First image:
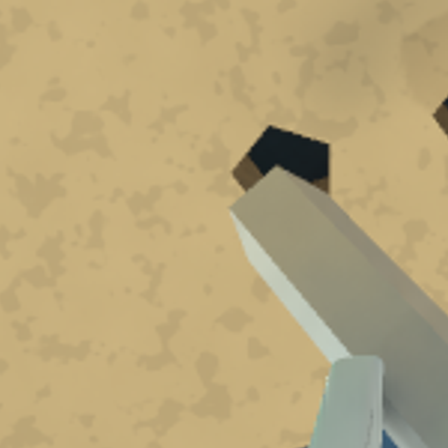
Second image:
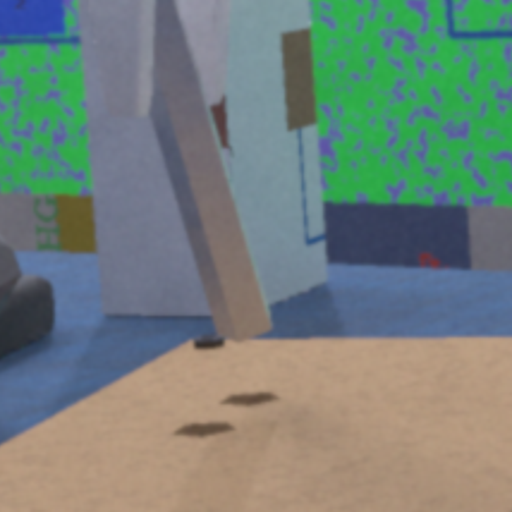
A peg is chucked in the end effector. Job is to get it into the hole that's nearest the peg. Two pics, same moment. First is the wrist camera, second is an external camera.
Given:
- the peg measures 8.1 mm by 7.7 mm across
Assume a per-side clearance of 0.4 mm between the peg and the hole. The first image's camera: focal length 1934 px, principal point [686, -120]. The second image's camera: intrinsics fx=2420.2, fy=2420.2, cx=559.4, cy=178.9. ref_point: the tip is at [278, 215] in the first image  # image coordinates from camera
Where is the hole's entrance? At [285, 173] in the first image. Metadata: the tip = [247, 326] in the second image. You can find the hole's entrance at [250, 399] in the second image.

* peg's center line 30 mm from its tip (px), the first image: [404, 357]
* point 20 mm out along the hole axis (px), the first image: [260, 272]
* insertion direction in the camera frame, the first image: [-0.10, -0.23, 0.97]
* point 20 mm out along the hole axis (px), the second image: [240, 260]
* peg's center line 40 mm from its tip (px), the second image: [171, 76]
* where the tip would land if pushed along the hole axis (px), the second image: [252, 399]
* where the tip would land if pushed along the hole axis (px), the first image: [290, 166]

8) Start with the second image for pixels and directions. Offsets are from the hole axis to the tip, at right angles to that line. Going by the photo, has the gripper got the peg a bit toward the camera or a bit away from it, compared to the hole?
A bit toward the camera, 0.7 mm.

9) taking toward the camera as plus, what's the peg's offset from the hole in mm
+0.7 mm

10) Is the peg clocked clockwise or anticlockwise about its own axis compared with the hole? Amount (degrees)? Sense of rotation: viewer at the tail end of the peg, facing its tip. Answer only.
clockwise, 17°

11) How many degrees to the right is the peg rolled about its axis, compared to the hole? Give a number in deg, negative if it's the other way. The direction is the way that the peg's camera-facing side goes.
-17

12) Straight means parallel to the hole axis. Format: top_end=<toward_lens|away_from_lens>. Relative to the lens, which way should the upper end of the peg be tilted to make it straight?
top_end=away_from_lens

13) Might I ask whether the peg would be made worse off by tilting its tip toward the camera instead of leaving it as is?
No

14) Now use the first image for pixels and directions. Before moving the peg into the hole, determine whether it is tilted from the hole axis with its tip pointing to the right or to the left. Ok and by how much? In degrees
left, 21°

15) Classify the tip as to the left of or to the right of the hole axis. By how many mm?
right, 0.2 mm
